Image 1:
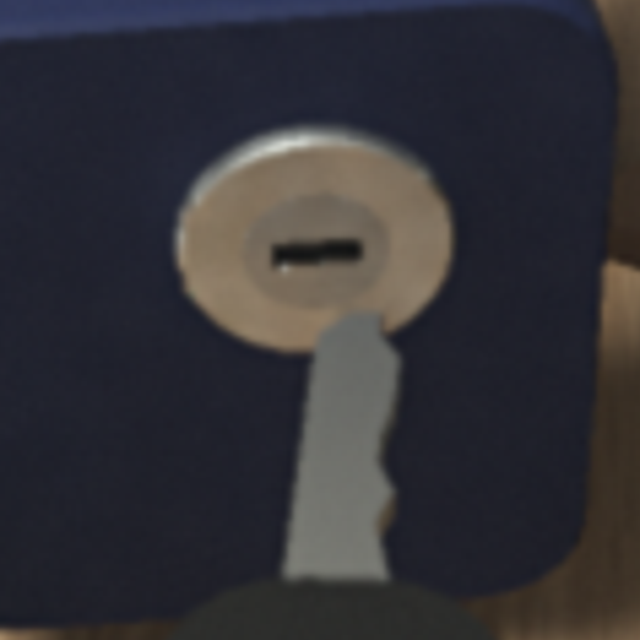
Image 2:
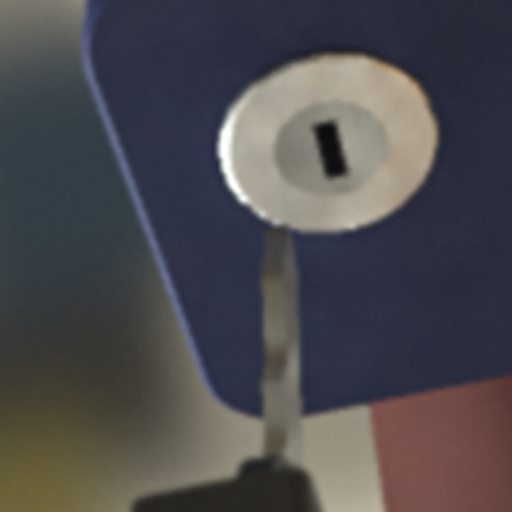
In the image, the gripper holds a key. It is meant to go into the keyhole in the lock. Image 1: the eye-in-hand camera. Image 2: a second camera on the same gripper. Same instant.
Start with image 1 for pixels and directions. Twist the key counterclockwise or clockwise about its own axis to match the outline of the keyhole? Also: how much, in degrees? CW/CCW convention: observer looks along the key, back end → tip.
Clockwise, 1°
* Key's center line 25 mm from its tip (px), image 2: (281, 433)
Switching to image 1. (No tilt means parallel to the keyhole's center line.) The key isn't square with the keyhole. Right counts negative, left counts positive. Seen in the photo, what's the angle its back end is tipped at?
8°
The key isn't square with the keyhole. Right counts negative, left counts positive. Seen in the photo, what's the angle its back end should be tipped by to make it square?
-8°
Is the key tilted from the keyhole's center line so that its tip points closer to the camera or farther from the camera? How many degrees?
Farther, 6°
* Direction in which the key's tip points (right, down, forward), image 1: [0.12, -0.55, 0.83]
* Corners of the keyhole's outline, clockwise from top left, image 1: (270, 243), (361, 236), (362, 261), (272, 267)
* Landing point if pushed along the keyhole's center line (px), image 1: (349, 191)
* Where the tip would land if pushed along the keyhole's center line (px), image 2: (268, 140)
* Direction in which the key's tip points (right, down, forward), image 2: [0.02, -0.74, 0.67]
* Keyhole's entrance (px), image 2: (330, 149)
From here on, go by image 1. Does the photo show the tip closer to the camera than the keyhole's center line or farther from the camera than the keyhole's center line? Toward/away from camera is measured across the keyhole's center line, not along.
Closer
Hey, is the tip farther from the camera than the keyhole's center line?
No
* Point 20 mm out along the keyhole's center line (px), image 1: (333, 408)
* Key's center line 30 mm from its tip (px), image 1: (340, 590)
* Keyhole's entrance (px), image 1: (316, 252)
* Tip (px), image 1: (367, 322)
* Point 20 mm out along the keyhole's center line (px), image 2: (349, 259)
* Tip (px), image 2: (278, 233)
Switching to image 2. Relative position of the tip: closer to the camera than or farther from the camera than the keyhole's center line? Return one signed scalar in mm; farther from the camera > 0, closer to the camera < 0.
-2.6
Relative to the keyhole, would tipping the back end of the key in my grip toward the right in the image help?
Yes
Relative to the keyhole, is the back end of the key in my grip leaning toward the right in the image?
No
